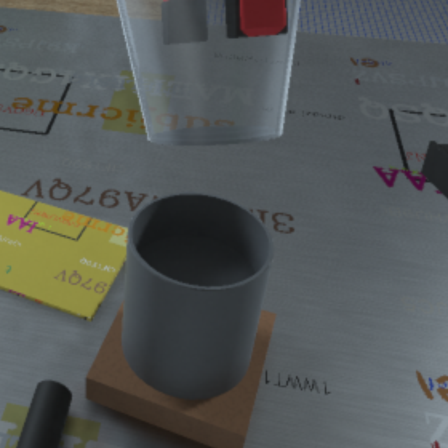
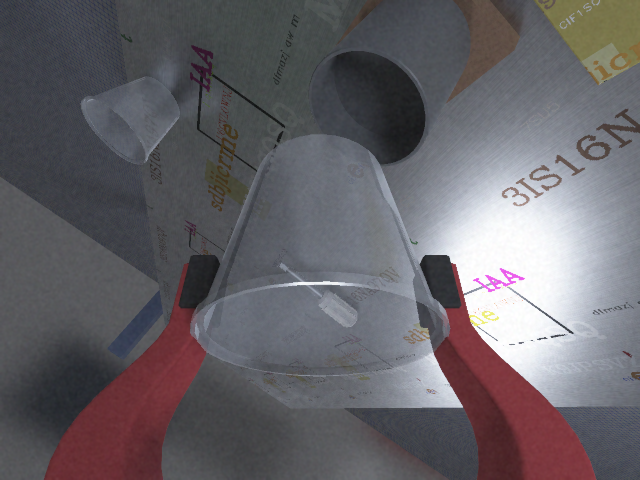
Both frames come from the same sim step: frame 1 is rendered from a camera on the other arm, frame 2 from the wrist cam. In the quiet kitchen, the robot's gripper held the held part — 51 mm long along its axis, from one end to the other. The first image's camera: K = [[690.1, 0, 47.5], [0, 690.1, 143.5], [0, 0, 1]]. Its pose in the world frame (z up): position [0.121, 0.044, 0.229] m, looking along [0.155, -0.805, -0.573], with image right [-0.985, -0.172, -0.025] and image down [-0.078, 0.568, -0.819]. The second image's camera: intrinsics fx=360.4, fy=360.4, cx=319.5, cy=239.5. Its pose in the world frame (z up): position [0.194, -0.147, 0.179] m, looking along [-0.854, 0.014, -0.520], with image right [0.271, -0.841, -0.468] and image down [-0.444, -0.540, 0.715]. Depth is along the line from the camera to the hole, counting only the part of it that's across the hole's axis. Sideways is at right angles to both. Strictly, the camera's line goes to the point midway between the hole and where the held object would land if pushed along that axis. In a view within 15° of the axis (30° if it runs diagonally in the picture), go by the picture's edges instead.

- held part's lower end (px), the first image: [213, 136]
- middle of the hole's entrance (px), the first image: [199, 236]
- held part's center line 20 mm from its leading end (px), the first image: [210, 70]
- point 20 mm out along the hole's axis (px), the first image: [205, 190]
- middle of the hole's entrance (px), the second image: [364, 114]
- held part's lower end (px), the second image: [320, 185]
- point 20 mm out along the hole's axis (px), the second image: [341, 145]
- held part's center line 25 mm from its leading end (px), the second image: [320, 251]
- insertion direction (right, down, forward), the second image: [0.47, -0.71, 0.52]
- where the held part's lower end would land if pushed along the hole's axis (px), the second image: [369, 118]
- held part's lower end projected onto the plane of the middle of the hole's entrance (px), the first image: [200, 232]

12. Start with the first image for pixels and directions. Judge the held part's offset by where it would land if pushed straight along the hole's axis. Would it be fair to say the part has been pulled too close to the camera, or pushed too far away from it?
pushed

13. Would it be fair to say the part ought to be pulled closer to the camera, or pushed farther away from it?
pulled

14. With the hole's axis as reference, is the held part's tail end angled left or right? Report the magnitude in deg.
left, 10.1°

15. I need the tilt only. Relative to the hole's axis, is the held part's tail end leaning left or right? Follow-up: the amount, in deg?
left, 10.1°

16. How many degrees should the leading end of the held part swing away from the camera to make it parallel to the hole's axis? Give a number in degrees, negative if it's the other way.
26.1

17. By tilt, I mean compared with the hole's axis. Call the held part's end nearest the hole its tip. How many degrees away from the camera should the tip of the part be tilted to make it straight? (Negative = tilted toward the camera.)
26.1°
